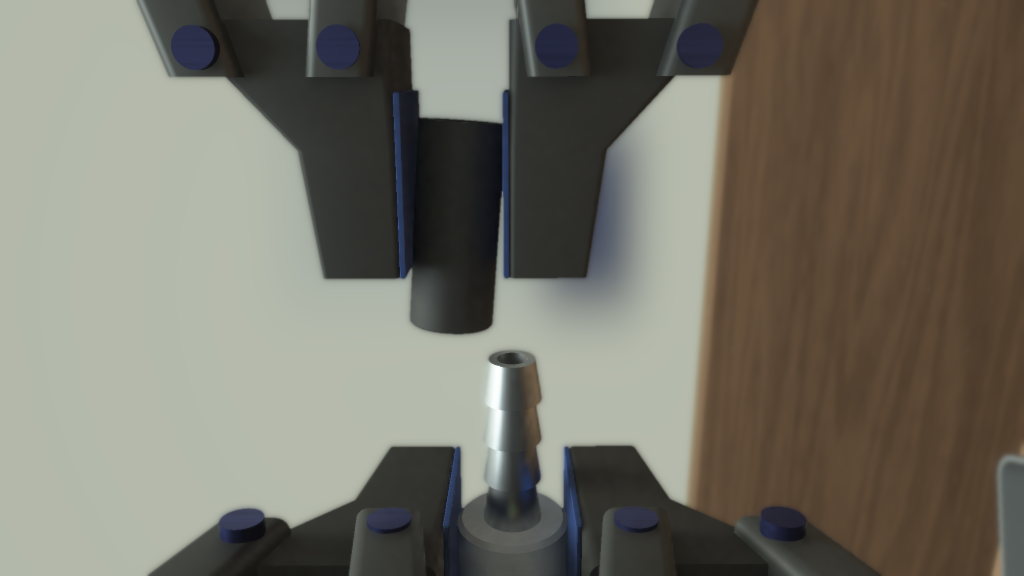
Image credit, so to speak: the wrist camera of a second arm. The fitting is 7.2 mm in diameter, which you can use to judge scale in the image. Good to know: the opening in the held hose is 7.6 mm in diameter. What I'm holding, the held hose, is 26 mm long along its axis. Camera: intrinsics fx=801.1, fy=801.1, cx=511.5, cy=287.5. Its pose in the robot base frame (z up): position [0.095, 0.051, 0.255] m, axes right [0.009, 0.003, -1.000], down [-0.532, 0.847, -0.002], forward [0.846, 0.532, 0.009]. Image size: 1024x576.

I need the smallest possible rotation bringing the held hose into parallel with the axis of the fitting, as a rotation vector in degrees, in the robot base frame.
[-4, -1, -4]
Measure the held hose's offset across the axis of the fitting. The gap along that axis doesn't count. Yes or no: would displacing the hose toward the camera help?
Yes
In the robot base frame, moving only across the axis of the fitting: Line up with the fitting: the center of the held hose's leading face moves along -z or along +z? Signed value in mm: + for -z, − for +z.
7.9
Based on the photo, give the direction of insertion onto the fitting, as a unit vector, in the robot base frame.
[-0.25, 0.97, 0.00]
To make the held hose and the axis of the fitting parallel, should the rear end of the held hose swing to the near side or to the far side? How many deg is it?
3.8° to the near side
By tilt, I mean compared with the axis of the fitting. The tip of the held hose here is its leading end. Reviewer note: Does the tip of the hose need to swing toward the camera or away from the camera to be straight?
The tip needs to swing 3.8° away from the camera.
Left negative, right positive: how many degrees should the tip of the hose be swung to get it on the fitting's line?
4.5°
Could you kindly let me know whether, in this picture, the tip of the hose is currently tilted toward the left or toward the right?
The tip is tilted toward the left.
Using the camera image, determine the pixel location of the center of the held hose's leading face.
(451, 323)
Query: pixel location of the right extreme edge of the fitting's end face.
(535, 357)
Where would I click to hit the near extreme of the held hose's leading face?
(450, 335)
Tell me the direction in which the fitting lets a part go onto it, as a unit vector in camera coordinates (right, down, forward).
[0.00, 0.95, 0.30]
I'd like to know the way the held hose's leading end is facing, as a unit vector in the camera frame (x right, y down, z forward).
[-0.07, 0.97, 0.23]
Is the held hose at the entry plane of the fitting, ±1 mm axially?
yes
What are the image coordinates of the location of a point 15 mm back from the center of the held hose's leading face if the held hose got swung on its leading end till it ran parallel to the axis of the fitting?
(448, 208)
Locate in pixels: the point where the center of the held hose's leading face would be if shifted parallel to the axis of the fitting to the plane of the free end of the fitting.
(451, 327)
